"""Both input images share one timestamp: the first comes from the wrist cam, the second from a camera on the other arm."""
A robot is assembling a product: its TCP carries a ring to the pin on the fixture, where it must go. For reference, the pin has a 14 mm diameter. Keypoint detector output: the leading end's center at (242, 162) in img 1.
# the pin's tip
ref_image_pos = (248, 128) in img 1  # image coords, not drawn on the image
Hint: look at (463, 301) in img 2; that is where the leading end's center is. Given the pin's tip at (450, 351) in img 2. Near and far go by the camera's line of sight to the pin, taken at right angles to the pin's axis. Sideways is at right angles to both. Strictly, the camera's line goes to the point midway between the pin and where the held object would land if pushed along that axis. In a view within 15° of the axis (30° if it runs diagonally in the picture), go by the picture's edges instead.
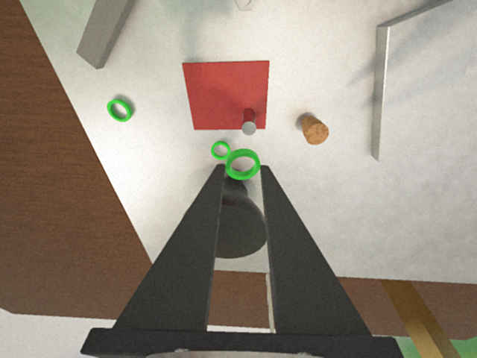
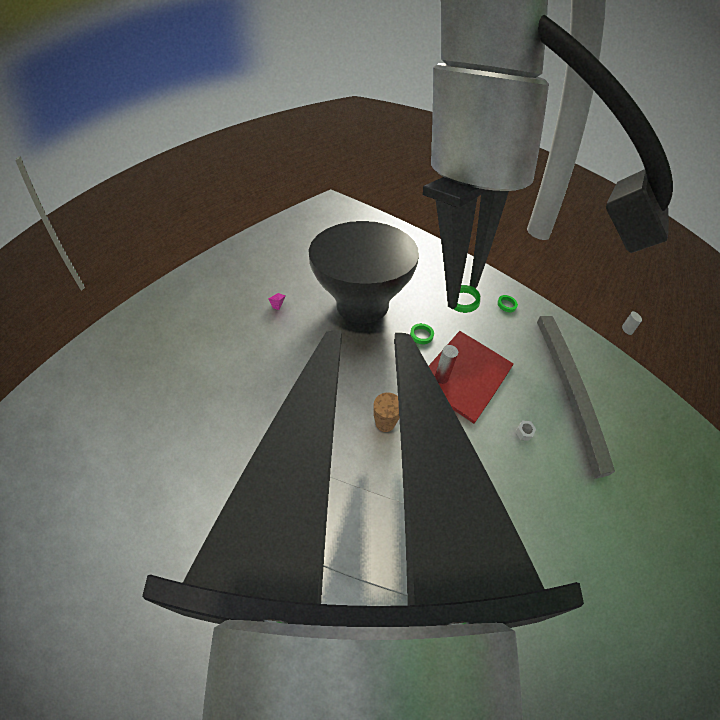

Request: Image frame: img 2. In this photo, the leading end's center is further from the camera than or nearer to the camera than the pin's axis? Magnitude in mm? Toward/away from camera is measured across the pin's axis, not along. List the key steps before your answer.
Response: Img 2: leading end at (463, 301), pin at (450, 351)
Img 1: leading end at (242, 162), pin at (248, 128)
Let g be the gap along the axis, d the offset away from img 2's camera, and s the offset to the right in img 2
s ≈ -1.7 mm
In img 2 it looks 40.0 mm out along the axis: 0.66 g + 0.75 d = 40.0
In img 1 it looks -5.2 mm across the axis (right is positive): -0.96 d - 0.28 s = -5.2
Solving: g = 53.9 mm, d = 5.9 mm
So: further, 5.9 mm
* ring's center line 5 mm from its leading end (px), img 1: (243, 166)
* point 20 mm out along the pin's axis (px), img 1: (249, 137)
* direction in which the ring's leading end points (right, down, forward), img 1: [-0.10, -0.70, 0.71]
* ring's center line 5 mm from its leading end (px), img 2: (464, 296)
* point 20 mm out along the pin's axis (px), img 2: (455, 336)
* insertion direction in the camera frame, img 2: [-0.01, 0.61, 0.79]
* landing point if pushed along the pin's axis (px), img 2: (450, 345)
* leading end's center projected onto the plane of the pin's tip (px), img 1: (243, 132)

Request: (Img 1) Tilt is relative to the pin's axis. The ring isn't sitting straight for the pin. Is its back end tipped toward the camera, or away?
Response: Away

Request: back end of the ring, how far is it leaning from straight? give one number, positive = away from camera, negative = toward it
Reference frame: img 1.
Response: +7°
